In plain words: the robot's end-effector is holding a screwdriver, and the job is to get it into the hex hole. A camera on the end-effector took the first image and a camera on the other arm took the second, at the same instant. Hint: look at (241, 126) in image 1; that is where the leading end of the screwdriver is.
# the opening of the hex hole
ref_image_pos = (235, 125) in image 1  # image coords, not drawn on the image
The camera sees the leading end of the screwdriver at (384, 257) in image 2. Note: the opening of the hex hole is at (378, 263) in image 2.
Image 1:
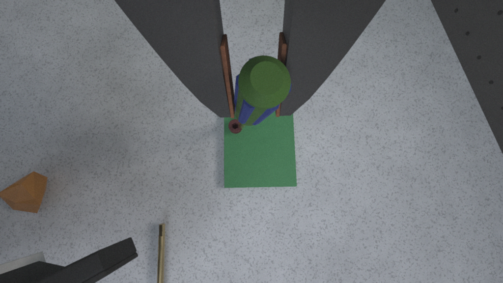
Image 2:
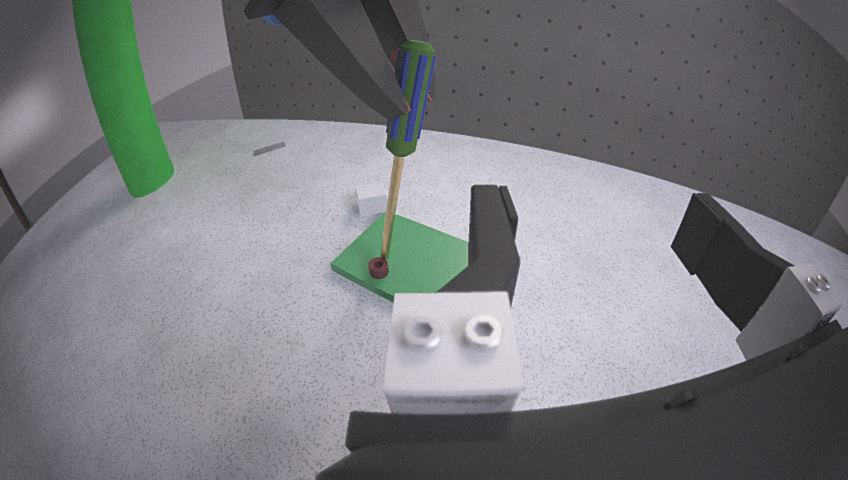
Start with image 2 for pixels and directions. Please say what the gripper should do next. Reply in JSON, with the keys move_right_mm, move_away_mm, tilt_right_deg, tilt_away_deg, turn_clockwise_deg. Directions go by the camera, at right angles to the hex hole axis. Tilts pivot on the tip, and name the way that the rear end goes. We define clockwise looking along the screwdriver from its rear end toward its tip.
{"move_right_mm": -4.4, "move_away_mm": -4.1, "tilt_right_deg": -10, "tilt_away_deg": -1, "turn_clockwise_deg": 15}
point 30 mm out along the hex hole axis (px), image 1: (230, 117)
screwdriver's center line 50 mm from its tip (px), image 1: (245, 118)
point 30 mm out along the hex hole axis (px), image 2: (373, 227)
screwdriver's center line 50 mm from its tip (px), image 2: (393, 191)
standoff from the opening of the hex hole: 0.5 mm
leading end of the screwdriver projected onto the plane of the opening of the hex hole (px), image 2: (384, 258)
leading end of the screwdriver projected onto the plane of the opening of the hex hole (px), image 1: (241, 126)
